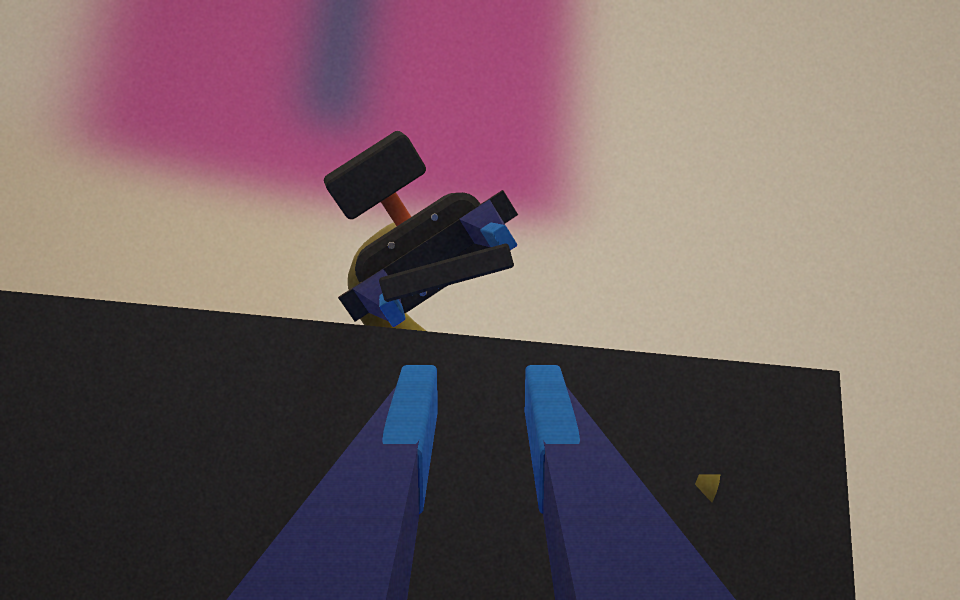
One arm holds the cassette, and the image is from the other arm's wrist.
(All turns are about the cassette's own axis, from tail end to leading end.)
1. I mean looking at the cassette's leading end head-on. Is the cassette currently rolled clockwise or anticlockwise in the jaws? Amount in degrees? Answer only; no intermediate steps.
Clockwise, 18°
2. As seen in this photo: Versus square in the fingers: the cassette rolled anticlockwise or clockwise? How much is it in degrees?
Clockwise, 18°
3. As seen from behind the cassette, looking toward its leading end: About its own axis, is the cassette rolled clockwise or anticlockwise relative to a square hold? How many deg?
Anticlockwise, 18°
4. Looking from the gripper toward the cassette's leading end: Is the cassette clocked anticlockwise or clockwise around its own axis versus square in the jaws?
Anticlockwise
